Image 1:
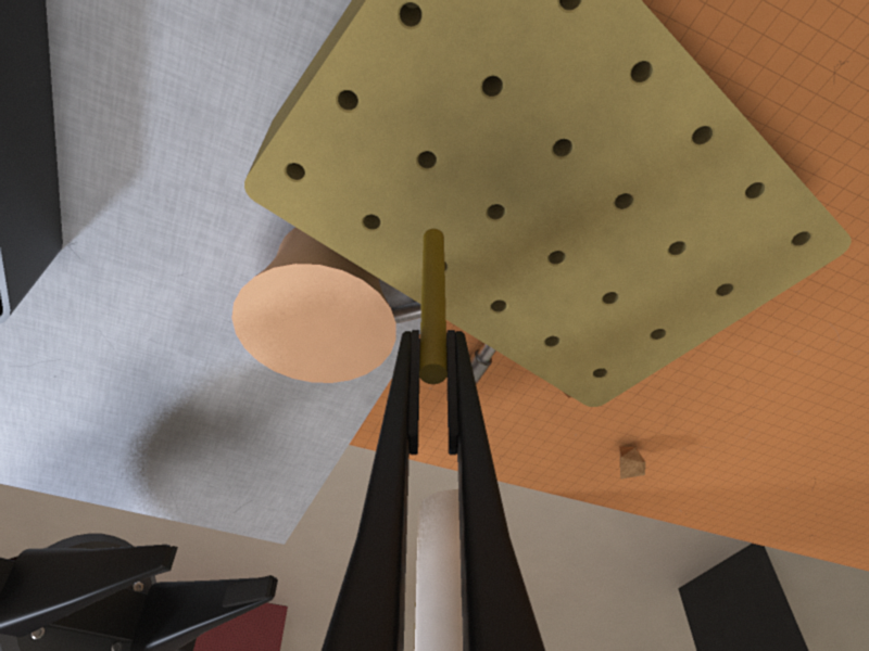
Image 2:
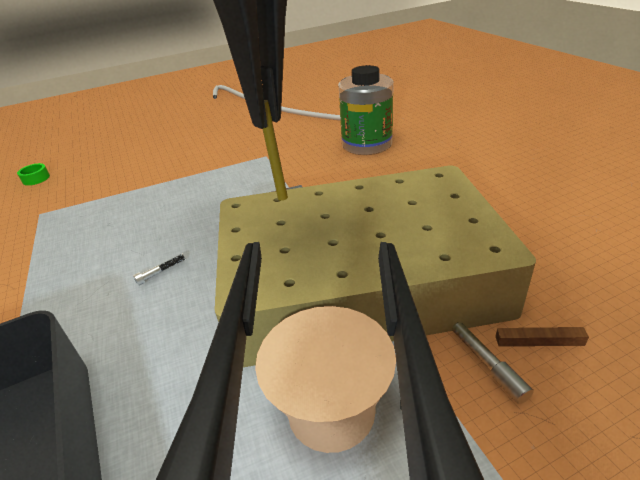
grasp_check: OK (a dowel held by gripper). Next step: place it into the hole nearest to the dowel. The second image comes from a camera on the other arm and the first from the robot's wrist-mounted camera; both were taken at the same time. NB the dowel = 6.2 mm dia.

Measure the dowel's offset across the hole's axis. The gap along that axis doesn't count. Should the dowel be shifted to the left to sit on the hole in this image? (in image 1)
Yes

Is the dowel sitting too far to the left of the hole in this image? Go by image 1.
No

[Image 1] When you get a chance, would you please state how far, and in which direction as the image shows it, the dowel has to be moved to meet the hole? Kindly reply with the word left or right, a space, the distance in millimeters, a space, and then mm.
left 2 mm

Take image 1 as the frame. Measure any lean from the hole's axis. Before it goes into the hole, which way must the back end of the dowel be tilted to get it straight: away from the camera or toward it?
The back end must be tilted 4° away from the camera.

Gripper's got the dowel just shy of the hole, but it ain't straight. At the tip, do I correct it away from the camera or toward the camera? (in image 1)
Toward

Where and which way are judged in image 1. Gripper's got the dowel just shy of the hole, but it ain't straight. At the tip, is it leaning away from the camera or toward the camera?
Away

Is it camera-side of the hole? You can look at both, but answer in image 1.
No.

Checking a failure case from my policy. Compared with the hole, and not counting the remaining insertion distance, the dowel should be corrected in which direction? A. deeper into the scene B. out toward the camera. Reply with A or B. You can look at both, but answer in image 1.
B
